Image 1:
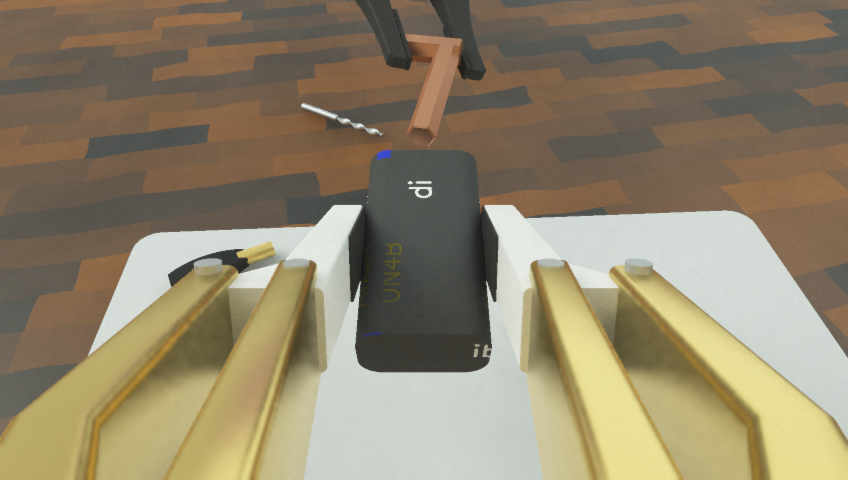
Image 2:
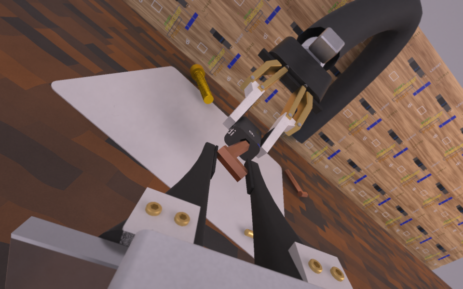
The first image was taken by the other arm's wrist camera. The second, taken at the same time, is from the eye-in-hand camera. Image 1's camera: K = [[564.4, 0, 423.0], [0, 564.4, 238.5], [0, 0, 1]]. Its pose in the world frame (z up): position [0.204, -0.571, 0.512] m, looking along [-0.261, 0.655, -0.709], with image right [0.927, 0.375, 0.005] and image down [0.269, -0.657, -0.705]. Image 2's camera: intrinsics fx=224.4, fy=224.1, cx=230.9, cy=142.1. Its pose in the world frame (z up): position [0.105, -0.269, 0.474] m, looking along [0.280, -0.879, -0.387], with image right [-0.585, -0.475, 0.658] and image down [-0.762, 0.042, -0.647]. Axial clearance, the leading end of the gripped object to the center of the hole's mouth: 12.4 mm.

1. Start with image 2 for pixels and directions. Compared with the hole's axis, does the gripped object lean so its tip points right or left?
right
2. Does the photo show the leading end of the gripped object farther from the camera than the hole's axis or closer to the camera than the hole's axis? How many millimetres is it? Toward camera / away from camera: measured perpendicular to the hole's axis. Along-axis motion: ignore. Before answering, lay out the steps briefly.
Image 2: tip at (244, 145), hole at (244, 143)
Image 1: tip at (420, 136), hole at (419, 169)
Let g be the gap along the axis, d the offset away from image 2's camera, and s the offset to the right in image 2
s ≈ 0.6 mm
In image 2 it looks 1.6 mm out along the axis: 0.28 g + 0.96 d - 0.01 s = 1.6
In image 1 it looks 10.1 mm out along the axis: 0.7 g - 0.65 d + 0.3 s = 10.1
Solving: g = 12.4 mm, d = -1.9 mm
Final answer: closer, 1.9 mm
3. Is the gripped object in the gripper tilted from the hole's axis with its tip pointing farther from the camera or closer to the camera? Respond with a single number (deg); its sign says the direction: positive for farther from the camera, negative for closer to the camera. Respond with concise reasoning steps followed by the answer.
Tip at (244, 145)
50 mm back along its center line: (224, 156)
If it were straight, that would be at (236, 168)
The difference has a component of 6.5 px closer to the camera
At about 1.55 px/mm, that's 6.5 / 1.55 = 4.2 mm
Its rear end leans asin(4.2 / 50) = 5° that way, so its tip points farther from the camera
Final answer: 5
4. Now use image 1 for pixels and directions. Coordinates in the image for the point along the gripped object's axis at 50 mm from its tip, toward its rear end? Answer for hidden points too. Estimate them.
(448, 49)
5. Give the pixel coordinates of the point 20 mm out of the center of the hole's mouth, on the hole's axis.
(420, 126)
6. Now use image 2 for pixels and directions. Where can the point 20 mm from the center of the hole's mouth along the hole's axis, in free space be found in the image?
(241, 150)
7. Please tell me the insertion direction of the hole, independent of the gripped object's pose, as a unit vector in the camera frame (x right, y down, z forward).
[0.15, -0.26, 0.96]
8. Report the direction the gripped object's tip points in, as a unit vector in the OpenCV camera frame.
[0.30, -0.11, 0.95]
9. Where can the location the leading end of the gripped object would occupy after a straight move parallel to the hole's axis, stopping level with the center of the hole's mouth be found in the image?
(245, 142)
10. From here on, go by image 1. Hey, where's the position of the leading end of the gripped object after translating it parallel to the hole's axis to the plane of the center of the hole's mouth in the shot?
(420, 164)
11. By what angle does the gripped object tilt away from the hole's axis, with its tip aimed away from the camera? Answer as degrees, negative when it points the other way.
0
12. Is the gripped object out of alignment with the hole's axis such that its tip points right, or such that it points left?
left
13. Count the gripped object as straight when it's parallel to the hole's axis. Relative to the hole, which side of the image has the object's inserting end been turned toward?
Left
